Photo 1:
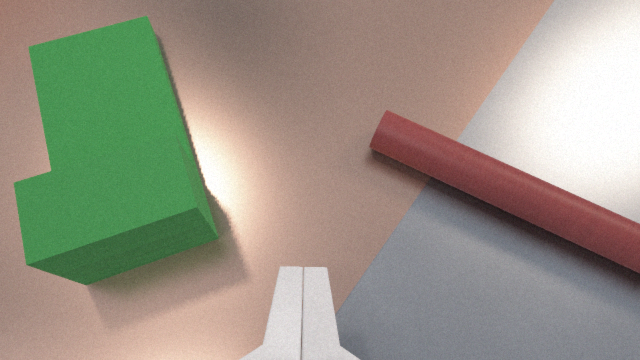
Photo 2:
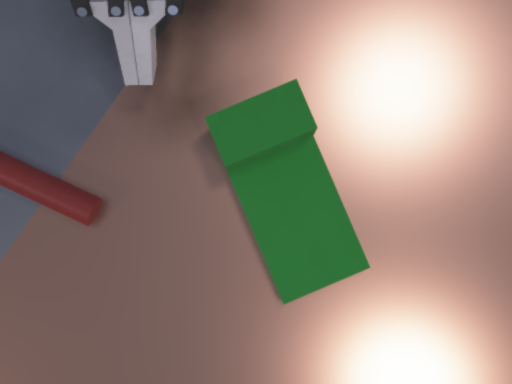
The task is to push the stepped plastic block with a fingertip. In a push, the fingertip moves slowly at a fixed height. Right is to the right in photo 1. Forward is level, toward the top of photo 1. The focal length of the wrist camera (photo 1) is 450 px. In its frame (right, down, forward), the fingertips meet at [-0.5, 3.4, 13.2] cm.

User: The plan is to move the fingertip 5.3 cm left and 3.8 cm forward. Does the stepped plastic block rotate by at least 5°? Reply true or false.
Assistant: false

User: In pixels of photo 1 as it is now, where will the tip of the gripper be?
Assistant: [137, 172]

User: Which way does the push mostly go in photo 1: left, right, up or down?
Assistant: left

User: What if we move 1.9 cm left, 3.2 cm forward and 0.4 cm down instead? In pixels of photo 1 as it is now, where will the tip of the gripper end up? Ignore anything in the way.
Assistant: [244, 196]

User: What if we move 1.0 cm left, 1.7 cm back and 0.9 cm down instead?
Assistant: [267, 358]
